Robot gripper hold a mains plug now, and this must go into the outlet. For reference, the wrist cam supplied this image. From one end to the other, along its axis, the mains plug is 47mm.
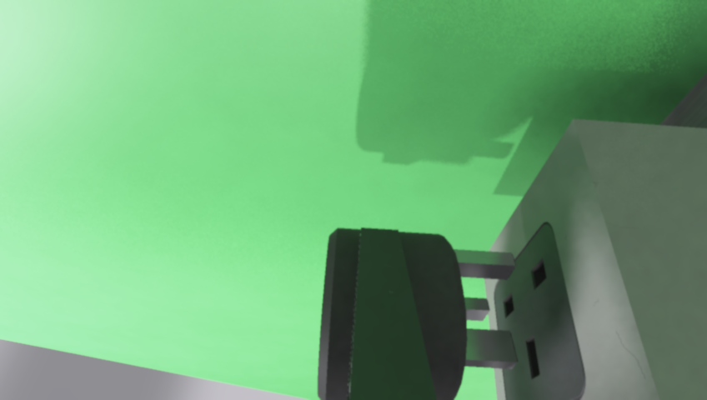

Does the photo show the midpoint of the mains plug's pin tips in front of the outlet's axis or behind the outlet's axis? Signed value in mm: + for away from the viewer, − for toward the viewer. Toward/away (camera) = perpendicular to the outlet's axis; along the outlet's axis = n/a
1

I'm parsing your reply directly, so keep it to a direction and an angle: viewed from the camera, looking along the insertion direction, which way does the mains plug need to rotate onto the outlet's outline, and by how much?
clockwise 10°

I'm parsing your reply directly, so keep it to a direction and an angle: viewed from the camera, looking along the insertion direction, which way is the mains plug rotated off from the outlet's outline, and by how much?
counterclockwise 10°

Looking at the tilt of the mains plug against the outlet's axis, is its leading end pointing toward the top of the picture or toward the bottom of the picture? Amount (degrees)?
1° up

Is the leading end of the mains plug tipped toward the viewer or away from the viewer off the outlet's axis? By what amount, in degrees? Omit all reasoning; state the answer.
2° away

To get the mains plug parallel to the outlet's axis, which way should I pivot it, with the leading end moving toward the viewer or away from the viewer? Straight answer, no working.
Toward
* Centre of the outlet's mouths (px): x=527, y=326
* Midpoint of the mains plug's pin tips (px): x=505, y=321
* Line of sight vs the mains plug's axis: 68°

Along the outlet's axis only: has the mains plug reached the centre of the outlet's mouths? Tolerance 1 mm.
No
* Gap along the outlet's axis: 5 mm
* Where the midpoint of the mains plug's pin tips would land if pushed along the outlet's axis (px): x=525, y=323
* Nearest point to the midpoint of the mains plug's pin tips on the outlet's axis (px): x=507, y=324
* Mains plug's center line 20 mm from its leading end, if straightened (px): x=428, y=315
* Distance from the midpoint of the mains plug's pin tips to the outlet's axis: 2 mm
